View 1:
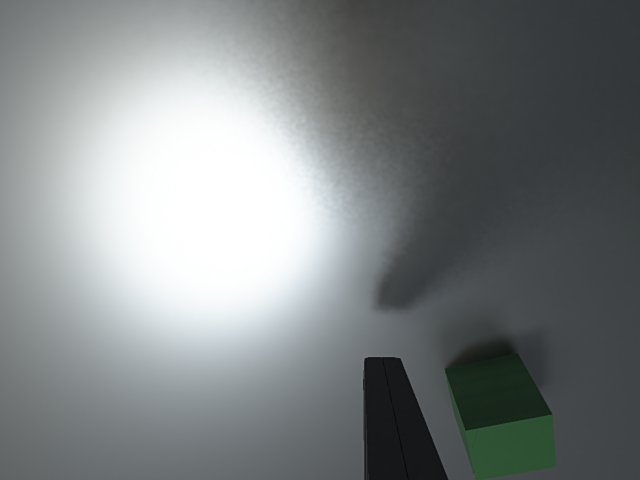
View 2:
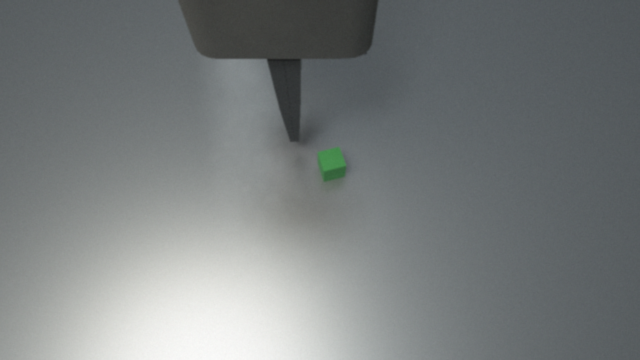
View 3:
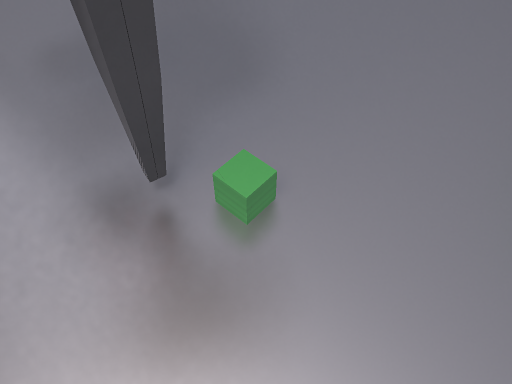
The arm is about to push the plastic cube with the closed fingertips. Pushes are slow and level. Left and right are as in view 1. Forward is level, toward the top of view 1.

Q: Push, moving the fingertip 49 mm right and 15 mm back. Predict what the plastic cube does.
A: It slides, and turns clockwise by about 30° (seen from above).
